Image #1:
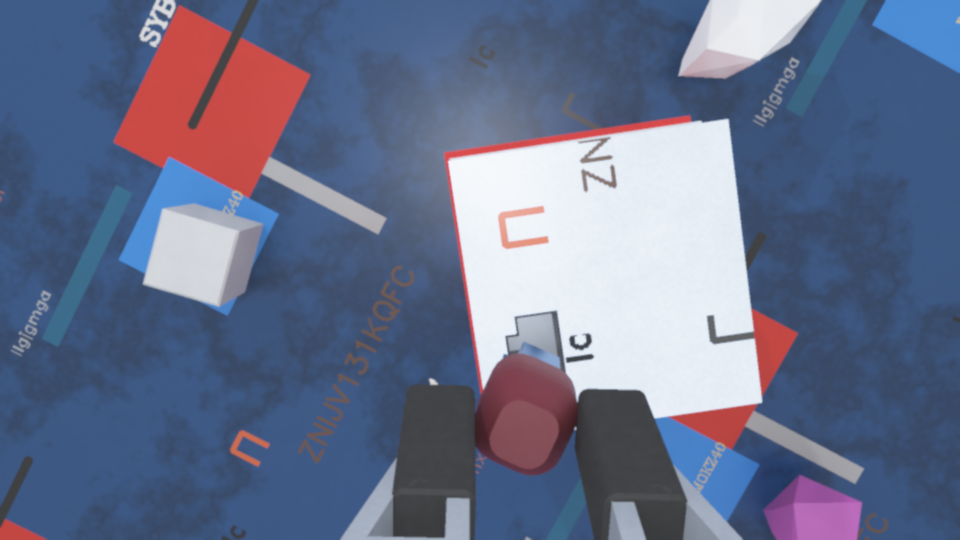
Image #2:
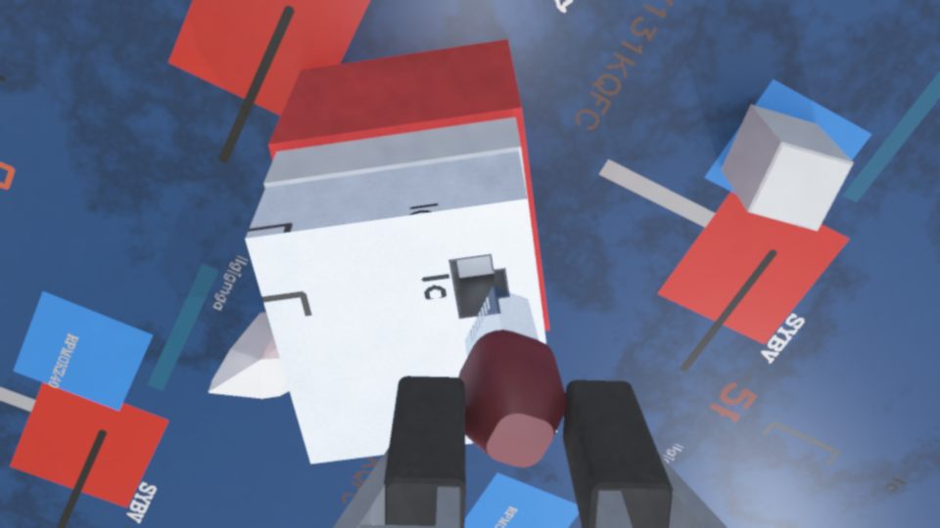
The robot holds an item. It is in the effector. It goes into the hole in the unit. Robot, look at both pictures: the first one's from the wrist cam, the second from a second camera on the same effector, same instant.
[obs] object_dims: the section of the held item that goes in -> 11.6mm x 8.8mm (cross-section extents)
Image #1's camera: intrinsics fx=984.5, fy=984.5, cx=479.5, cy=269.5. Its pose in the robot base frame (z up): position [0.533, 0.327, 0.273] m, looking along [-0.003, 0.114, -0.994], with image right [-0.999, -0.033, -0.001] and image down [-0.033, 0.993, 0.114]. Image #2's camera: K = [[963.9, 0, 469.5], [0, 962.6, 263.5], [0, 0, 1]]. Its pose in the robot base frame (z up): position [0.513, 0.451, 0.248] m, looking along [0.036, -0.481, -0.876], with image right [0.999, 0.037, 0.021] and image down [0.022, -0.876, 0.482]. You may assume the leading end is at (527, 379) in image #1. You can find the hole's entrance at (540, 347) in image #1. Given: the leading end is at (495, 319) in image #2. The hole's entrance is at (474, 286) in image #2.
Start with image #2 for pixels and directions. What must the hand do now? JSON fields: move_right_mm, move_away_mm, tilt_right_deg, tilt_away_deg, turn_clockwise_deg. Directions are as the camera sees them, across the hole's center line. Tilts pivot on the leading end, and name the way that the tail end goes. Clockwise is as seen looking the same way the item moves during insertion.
{"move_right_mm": -3.3, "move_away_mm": 2.3, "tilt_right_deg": -3, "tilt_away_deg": 0, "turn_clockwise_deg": -33}
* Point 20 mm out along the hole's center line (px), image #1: (547, 371)
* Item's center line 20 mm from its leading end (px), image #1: (525, 410)
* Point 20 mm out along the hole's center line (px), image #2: (478, 347)
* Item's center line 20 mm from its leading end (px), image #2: (509, 387)
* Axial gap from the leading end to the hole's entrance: 15.2 mm
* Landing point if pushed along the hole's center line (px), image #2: (492, 275)
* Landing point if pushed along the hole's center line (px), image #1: (523, 361)
